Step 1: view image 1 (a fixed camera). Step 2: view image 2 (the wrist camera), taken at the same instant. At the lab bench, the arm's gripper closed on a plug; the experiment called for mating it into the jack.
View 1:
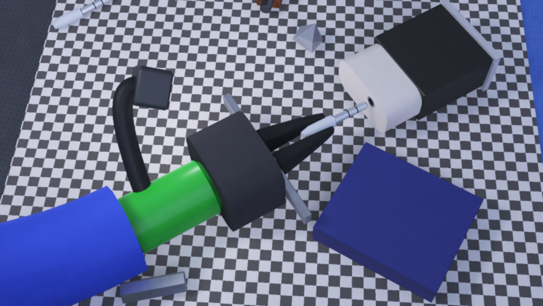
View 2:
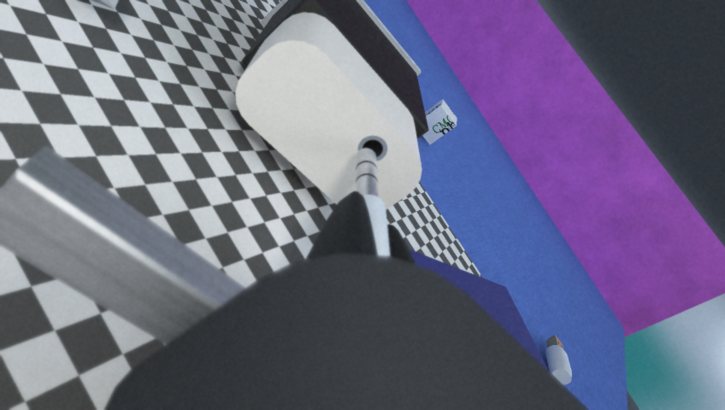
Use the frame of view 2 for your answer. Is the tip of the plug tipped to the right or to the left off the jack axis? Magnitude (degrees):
Left, 2°
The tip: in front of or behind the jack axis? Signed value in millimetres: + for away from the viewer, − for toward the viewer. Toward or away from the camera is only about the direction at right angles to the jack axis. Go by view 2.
0.6
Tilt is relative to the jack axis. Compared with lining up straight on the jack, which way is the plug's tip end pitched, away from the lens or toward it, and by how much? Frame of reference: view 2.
Away from the lens, 2°
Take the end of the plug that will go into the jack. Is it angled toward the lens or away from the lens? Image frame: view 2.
Away from the lens
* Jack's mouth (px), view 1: x=370, y=101
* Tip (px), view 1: x=366, y=104
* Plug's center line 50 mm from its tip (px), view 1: x=309, y=132
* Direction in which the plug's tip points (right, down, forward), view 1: [0.86, -0.43, 0.27]
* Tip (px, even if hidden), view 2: x=365, y=155
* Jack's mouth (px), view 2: x=372, y=148
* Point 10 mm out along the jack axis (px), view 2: x=372, y=164
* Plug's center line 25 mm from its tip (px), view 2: x=367, y=199
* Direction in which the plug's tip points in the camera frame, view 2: [-0.01, -0.55, 0.83]
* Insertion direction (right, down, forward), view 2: [0.02, -0.58, 0.82]
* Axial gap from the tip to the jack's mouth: 3.6 mm
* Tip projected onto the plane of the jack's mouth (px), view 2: x=366, y=150
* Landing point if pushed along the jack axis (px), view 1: x=370, y=102
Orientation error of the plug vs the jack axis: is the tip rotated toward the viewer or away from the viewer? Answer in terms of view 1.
Away
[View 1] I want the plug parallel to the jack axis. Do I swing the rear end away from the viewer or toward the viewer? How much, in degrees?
Away, 2°
